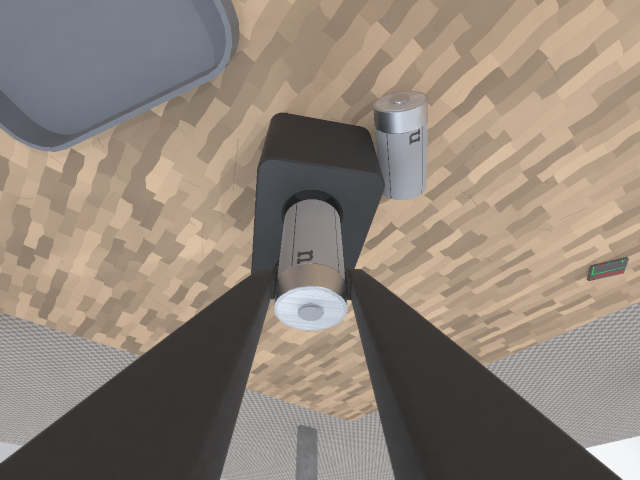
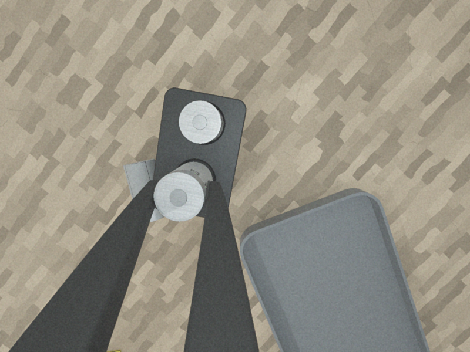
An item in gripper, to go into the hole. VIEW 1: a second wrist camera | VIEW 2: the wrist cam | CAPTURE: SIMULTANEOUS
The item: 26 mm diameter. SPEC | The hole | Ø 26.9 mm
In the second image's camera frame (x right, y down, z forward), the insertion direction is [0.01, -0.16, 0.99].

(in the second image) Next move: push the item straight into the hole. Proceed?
Yes. It's lined up and straight, so slide it straight in.
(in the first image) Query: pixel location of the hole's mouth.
(312, 216)
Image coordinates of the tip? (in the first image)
(312, 221)
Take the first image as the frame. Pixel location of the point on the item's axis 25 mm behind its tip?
(311, 260)
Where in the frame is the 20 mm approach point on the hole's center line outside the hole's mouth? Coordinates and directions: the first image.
(311, 244)
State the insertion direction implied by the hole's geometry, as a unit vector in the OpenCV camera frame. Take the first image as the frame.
[-0.01, -0.67, 0.75]
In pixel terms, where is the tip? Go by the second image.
(193, 180)
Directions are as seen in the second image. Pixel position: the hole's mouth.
(194, 179)
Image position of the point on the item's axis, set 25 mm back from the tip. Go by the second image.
(187, 187)
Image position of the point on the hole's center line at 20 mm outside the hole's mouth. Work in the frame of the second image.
(190, 184)
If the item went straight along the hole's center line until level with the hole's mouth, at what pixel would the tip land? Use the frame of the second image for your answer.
(194, 179)
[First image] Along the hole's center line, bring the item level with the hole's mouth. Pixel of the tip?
(312, 216)
